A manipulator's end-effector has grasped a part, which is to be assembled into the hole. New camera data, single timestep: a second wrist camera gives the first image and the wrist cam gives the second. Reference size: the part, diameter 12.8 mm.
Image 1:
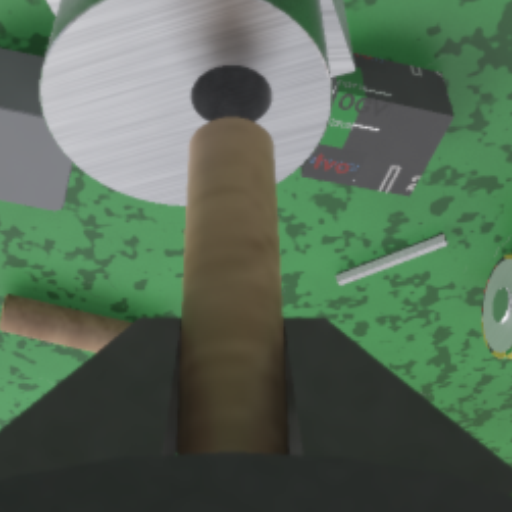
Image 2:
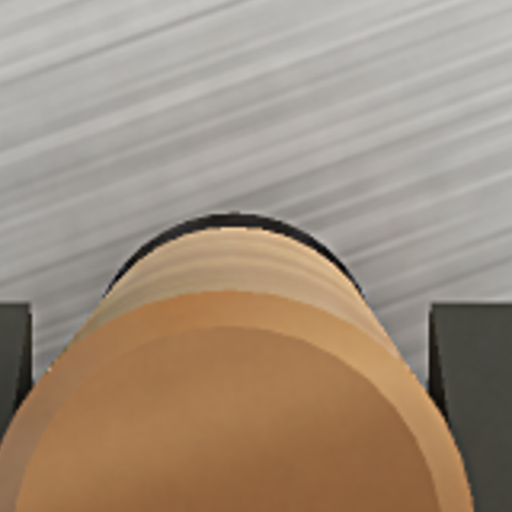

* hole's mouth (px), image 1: [231, 97]
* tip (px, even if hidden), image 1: [231, 145]
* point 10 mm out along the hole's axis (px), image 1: [231, 139]
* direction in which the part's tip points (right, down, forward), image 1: [0.00, -0.69, 0.72]
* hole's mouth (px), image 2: [233, 359]
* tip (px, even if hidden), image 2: [234, 381]
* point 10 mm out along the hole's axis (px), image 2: [233, 376]
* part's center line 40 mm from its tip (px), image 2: [230, 480]
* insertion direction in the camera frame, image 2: [0.00, 0.13, 0.99]
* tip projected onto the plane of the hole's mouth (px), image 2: [233, 362]
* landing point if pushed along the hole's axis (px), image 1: [231, 96]
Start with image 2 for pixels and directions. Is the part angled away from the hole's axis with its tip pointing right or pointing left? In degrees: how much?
0 degrees
